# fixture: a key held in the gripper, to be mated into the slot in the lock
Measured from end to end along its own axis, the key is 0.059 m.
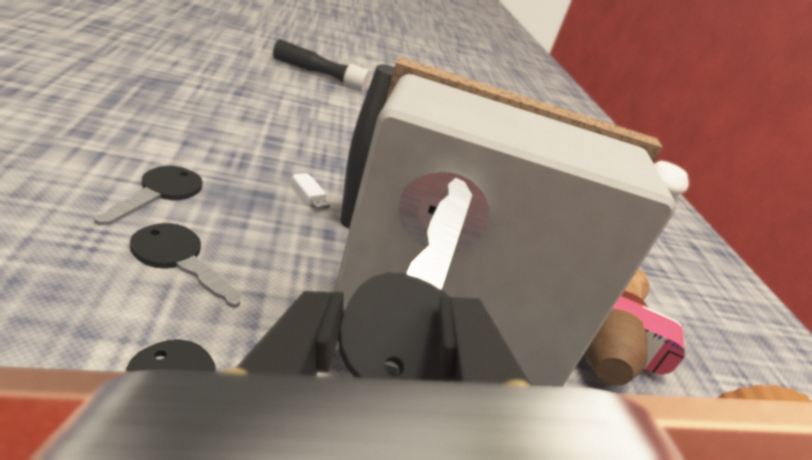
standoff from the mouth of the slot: 6.2 mm
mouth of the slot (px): (443, 213)
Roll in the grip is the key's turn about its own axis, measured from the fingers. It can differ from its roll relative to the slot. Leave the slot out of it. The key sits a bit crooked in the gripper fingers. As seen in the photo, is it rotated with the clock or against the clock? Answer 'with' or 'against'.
with
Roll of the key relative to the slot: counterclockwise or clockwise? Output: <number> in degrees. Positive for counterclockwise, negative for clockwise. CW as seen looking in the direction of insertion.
-7
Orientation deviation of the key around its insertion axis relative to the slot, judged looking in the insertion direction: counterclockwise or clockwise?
clockwise
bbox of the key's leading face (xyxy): [452, 178, 464, 187]
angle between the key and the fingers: 36°
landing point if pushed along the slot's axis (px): (460, 172)
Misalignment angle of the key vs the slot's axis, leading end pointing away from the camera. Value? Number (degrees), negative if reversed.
-19
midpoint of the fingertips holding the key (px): (391, 308)
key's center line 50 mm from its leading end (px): (398, 351)
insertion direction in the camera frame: [0.15, -0.51, 0.84]
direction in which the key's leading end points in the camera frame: [0.30, -0.74, 0.61]
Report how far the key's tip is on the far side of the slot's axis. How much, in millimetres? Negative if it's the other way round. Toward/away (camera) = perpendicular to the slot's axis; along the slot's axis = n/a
-13.3
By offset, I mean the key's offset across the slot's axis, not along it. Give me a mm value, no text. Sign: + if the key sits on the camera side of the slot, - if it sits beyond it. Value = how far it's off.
13.3
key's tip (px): (458, 182)
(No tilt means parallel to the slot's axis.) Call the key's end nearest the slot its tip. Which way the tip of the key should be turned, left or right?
It should be turned to the left.
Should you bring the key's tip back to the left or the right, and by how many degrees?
The left, 7°
